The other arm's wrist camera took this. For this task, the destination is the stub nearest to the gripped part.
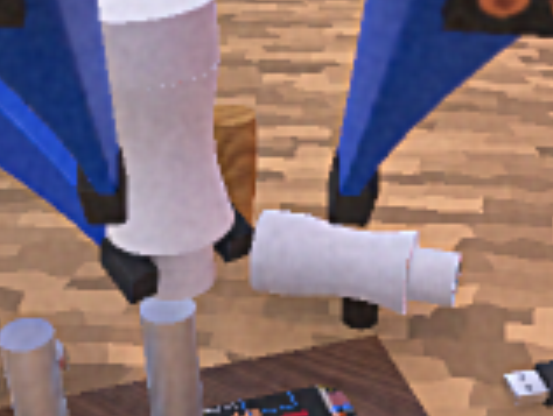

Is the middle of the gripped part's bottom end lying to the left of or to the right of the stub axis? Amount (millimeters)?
Right, 3 mm
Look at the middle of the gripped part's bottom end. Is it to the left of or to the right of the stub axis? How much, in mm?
Right, 3 mm
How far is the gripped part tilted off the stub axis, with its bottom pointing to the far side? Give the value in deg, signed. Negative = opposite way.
-0.4
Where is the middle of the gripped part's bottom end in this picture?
[177, 279]
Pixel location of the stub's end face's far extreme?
[166, 291]
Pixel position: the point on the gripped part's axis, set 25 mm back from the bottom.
[166, 191]
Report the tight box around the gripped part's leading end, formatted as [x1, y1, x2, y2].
[138, 258, 215, 301]
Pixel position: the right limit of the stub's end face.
[195, 304]
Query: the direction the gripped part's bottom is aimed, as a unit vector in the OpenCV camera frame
[0.06, 0.78, 0.62]
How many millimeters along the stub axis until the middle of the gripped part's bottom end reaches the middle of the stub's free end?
7 mm
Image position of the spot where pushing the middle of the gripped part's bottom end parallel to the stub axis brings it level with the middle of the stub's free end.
[178, 303]
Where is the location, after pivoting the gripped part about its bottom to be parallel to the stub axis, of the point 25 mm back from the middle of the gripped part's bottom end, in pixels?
[170, 190]
